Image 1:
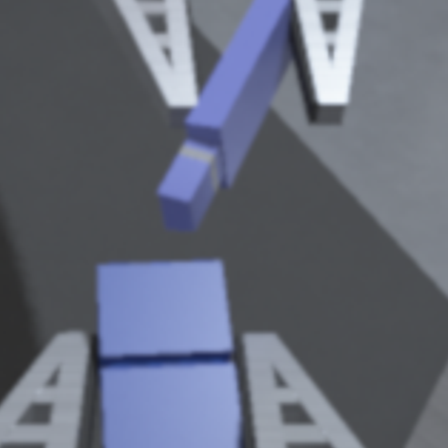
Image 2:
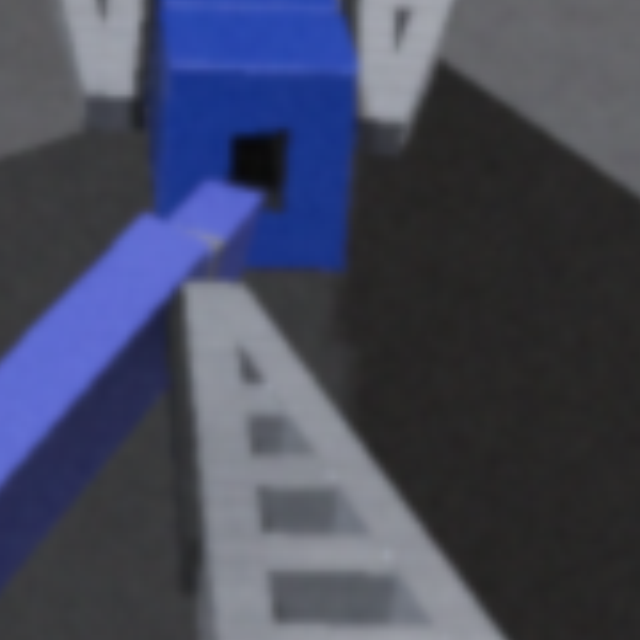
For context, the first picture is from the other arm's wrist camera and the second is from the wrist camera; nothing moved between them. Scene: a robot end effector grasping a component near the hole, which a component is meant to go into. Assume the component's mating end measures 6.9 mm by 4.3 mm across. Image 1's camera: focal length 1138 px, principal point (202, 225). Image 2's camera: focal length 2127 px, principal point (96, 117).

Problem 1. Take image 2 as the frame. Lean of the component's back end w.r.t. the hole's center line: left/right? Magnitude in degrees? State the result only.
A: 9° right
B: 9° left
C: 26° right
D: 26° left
D

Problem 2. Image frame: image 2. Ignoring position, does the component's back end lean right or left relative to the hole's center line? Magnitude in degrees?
Left, 26°

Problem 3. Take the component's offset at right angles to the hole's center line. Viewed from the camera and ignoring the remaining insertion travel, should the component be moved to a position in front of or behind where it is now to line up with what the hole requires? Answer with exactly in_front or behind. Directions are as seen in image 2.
behind

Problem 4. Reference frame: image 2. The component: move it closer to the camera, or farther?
Farther

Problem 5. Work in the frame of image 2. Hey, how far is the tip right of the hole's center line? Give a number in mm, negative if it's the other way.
-2.9

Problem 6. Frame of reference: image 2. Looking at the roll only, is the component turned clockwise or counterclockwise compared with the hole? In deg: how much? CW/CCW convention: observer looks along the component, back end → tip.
Clockwise, 11°

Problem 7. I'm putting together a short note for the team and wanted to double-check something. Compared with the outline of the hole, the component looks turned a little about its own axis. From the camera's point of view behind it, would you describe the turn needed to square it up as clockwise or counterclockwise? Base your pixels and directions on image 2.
Counterclockwise
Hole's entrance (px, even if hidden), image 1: (157, 302)
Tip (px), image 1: (176, 214)
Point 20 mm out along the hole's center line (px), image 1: (147, 179)
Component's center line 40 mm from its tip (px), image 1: (271, 35)
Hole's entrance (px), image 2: (257, 170)
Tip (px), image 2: (226, 222)
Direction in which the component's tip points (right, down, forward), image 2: [0.43, -0.38, 0.82]
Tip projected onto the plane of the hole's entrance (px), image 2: (216, 151)
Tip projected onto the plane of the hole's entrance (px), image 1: (184, 294)
